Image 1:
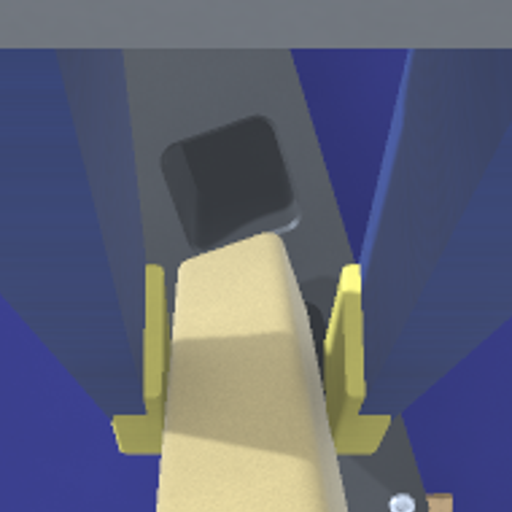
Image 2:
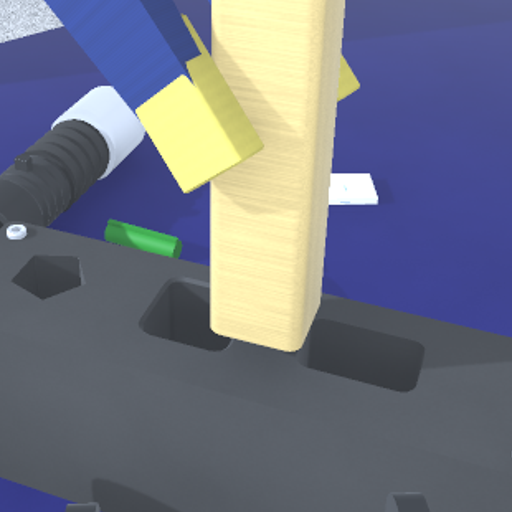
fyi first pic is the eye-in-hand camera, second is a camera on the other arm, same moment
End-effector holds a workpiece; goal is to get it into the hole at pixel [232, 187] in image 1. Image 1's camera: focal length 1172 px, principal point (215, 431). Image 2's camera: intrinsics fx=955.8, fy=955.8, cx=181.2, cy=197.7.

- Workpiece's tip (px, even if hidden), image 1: (243, 294)
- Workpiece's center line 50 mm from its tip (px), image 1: (250, 402)
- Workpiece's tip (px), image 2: (266, 316)
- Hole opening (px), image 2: (196, 312)
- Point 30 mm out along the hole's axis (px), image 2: (196, 207)
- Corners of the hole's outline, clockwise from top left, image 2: (172, 276), (254, 295), (223, 351), (137, 328)
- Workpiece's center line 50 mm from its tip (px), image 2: (274, 120)
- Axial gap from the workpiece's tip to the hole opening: 7.4 mm
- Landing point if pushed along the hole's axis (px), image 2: (265, 341)
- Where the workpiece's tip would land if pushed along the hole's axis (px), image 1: (242, 281)

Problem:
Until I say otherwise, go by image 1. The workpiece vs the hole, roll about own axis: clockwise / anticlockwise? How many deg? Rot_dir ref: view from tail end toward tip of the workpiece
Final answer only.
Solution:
Anticlockwise, 0.8°

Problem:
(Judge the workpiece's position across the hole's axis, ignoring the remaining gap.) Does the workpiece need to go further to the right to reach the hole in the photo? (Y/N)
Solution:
N

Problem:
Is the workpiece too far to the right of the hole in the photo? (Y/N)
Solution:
Y

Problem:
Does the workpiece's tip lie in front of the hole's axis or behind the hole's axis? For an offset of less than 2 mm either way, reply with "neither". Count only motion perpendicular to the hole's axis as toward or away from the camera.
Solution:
Behind

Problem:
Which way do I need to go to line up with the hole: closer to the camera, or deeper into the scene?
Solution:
Closer to the camera.

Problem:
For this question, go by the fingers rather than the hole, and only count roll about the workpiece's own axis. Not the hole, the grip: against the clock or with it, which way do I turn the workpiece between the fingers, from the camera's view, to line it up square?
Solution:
with

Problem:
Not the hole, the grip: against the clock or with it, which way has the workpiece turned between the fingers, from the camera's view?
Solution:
against
